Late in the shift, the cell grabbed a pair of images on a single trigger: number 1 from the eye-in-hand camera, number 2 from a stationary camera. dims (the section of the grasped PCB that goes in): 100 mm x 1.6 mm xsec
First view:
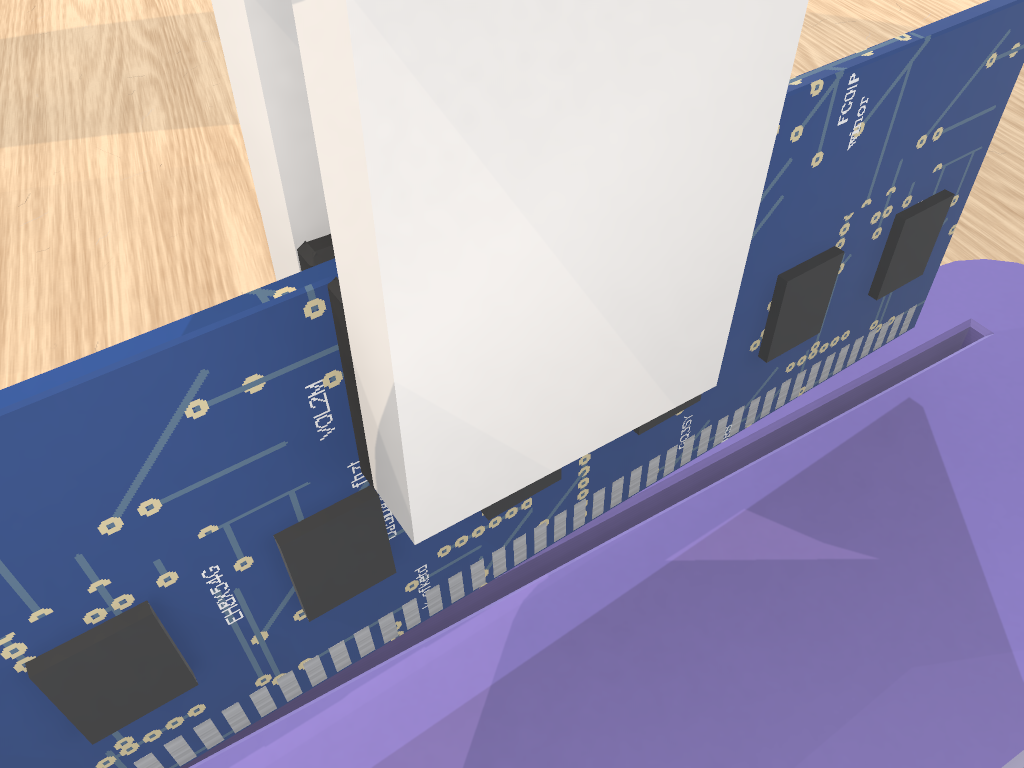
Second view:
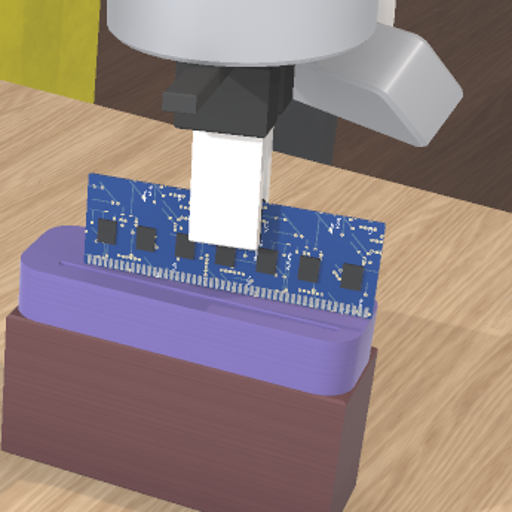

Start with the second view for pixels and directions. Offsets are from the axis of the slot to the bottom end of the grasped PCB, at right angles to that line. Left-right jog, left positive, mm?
9.7 mm
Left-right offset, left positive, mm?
-9.7 mm
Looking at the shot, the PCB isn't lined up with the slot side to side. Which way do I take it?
Left
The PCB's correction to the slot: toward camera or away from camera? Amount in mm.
Away from camera, 1.9 mm.
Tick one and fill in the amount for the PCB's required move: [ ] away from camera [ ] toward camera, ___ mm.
Away from camera, 1.9 mm
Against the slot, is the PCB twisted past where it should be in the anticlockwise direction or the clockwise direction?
anticlockwise
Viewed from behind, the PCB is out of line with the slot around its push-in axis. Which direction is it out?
Counterclockwise
